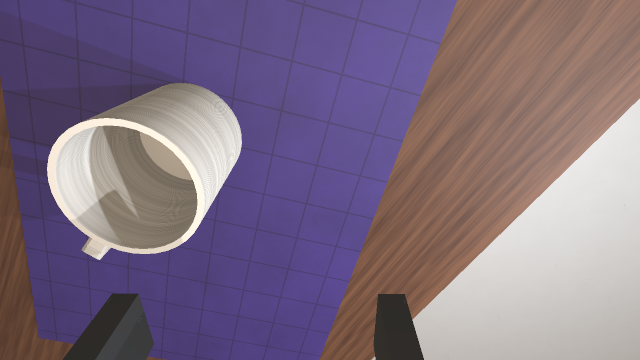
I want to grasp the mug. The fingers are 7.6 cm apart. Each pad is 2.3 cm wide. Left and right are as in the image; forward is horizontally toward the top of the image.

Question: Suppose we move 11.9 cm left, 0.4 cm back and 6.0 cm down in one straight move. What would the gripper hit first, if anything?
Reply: Nothing

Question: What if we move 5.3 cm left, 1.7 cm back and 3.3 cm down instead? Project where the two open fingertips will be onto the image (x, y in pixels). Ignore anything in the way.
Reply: (73, 283) and (243, 283)

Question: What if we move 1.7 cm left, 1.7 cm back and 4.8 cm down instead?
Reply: (166, 262) and (323, 262)

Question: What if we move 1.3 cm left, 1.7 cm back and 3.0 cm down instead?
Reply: (159, 288) and (333, 289)

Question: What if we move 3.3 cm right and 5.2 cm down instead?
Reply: (268, 228) and (429, 228)

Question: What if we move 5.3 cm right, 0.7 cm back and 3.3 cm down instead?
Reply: (310, 266) and (486, 266)

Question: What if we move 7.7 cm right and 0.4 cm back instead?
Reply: (377, 325) and (601, 325)

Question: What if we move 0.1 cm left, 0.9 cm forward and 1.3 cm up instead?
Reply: (119, 328) and (379, 329)
